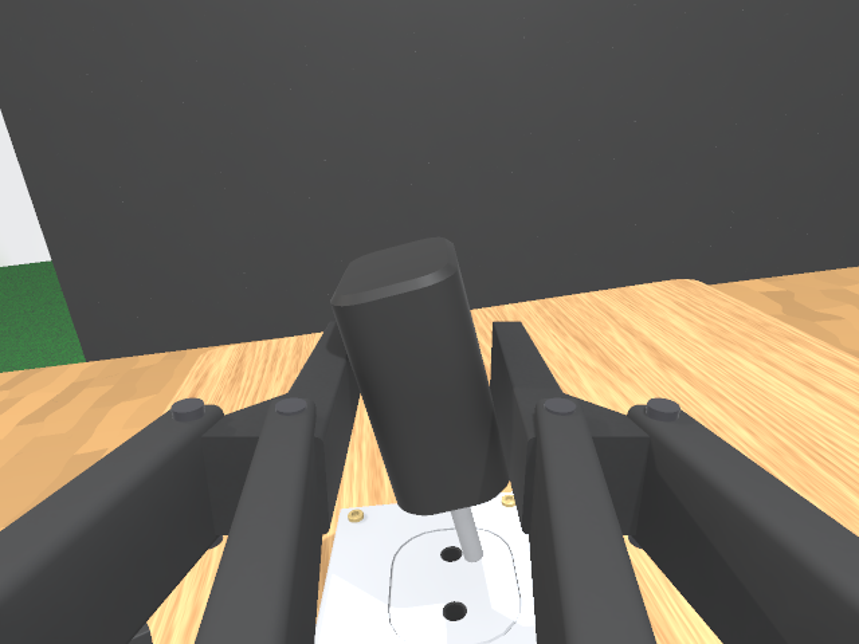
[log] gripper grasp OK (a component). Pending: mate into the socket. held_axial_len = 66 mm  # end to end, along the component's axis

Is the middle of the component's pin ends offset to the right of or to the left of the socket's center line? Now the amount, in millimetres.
6 mm right
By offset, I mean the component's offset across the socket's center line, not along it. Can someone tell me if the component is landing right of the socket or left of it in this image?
It's landing right of it.
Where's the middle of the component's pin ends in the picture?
(471, 528)
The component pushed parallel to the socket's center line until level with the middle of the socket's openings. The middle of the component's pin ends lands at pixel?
(477, 585)
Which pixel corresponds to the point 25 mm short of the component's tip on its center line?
(445, 437)
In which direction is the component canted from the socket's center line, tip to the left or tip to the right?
Right
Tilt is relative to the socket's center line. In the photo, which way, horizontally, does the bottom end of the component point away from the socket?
Right
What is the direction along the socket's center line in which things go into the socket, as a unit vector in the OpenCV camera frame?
[0.12, 0.93, 0.34]
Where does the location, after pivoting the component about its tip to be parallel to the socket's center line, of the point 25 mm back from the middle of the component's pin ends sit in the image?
(461, 435)
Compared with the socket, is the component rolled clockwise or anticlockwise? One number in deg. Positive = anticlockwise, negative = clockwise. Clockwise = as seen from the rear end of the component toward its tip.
0
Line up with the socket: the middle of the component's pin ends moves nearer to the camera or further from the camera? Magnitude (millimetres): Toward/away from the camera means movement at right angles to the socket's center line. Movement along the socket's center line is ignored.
2 mm further
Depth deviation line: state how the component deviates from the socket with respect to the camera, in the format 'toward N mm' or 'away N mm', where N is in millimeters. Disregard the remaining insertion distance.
toward 2 mm
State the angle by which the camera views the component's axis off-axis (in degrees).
52
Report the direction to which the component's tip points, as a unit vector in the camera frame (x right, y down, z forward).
[0.26, 0.91, 0.33]
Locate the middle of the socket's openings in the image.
(452, 580)
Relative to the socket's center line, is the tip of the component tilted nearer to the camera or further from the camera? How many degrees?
1° nearer
